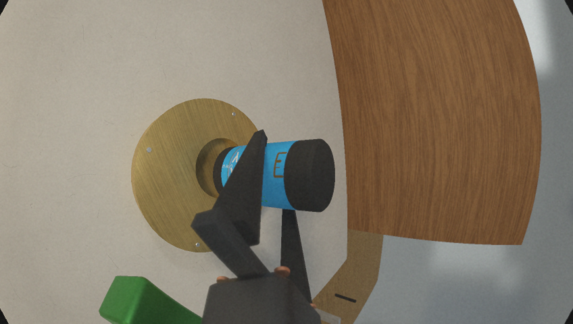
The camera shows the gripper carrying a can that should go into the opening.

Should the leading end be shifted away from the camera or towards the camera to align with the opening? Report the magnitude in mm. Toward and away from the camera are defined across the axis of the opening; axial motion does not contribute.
3.8 mm towards

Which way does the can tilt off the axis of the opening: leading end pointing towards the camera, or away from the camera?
towards

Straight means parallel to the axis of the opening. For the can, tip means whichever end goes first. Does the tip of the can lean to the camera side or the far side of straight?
It leans to the camera side, by 9°.

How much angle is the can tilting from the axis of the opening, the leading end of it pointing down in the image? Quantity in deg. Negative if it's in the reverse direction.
3

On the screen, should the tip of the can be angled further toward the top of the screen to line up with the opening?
Yes

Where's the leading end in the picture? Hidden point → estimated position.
(232, 174)

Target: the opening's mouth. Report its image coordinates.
(223, 168)

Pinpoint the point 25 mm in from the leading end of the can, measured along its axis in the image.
(254, 174)

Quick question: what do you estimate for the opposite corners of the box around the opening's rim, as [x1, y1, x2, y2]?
[195, 137, 246, 198]

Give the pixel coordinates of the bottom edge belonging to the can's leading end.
(231, 199)

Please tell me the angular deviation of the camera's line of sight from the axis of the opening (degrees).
32

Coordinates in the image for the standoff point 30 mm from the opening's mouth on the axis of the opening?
(242, 170)

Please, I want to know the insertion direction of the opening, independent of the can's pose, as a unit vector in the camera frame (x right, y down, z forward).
[-0.76, -0.02, 0.65]

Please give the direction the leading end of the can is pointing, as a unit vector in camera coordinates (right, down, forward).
[-0.86, 0.02, 0.52]

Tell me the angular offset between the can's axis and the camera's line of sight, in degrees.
44

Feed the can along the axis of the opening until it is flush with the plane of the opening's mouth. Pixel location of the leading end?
(225, 173)

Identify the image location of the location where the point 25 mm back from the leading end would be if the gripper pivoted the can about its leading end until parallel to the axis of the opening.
(250, 176)
